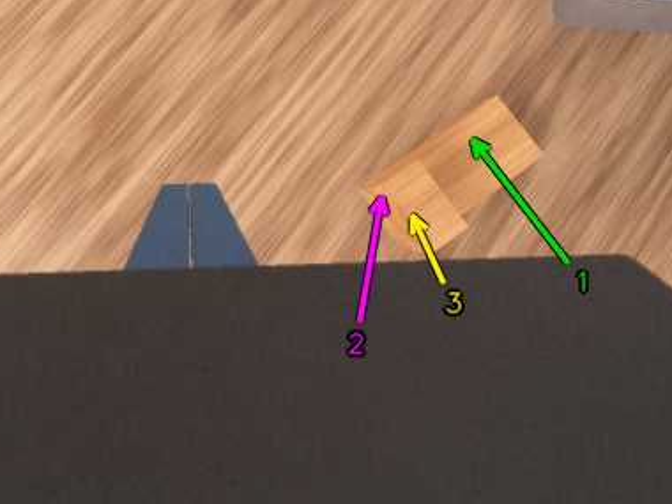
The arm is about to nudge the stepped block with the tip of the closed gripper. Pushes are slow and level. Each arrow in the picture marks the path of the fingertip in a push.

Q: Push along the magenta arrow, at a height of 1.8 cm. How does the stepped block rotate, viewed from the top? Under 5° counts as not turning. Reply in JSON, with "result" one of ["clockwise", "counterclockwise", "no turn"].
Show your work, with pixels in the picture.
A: The push goes from (360, 320) to (381, 198).
In the picture, it goes mostly up.
The center of mass is at (441, 180).
The push's line passes left of the center of mass.
Pushing up, left of the center of mass, turns it clockwise.
Answer: {"result": "clockwise"}
